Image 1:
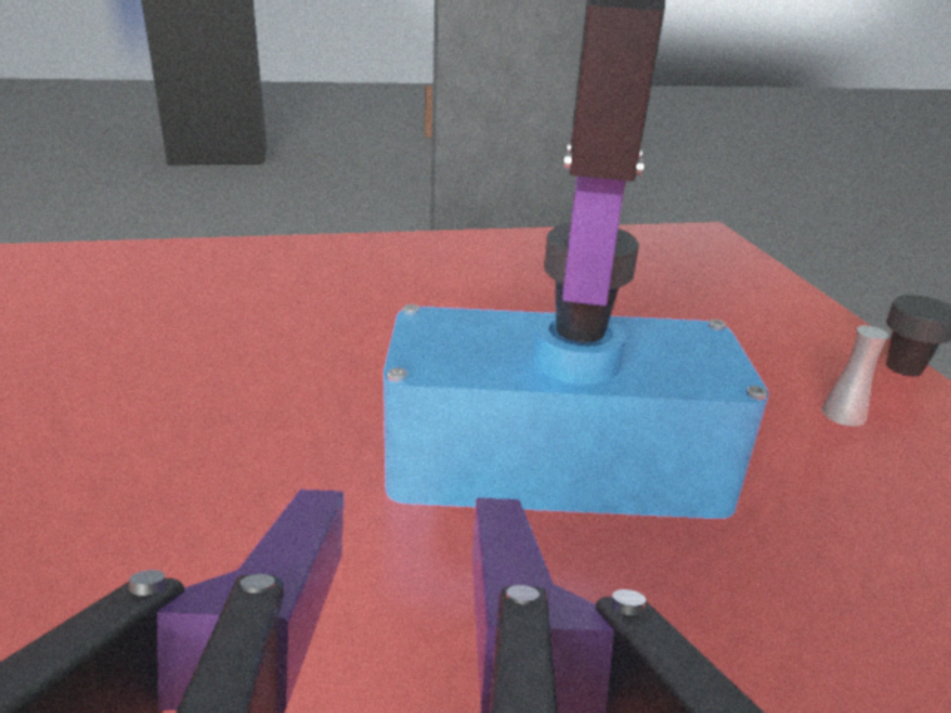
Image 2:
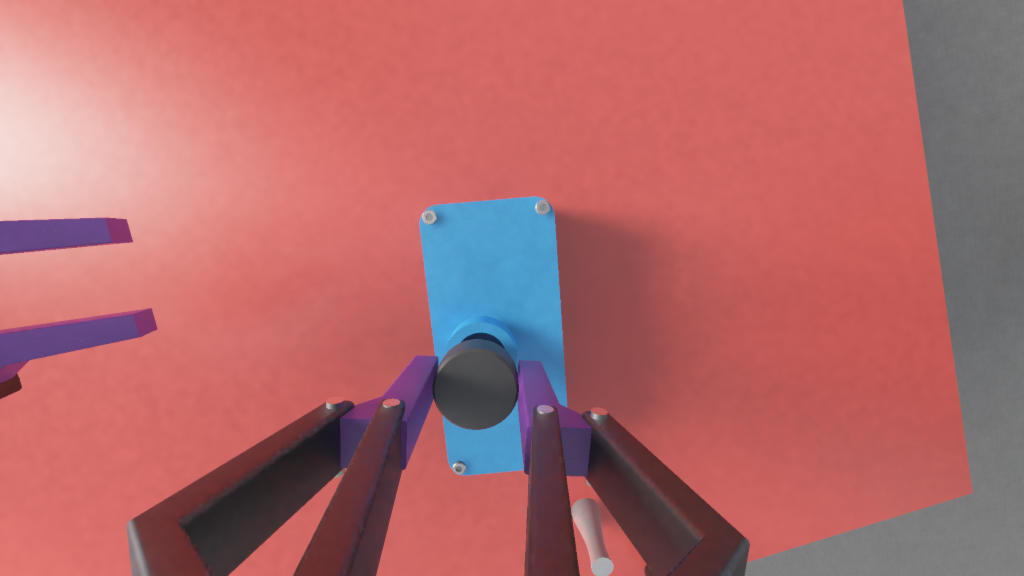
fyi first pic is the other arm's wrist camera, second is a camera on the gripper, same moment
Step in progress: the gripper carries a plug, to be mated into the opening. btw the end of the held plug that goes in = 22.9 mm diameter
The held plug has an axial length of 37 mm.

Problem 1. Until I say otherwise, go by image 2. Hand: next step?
It's lined up and straight, so push it straight in.
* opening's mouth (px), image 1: (580, 331)
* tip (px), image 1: (580, 330)
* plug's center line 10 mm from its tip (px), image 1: (583, 306)
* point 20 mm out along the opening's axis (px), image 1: (587, 281)
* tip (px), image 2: (481, 357)
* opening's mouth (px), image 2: (481, 357)
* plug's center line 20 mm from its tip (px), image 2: (478, 373)
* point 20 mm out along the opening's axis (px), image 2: (478, 373)
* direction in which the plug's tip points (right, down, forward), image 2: [-0.03, -0.16, 0.99]
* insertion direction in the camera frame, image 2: [-0.03, -0.16, 0.99]
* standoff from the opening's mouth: 0.2 mm
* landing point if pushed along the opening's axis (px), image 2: (481, 357)
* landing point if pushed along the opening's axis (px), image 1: (580, 331)
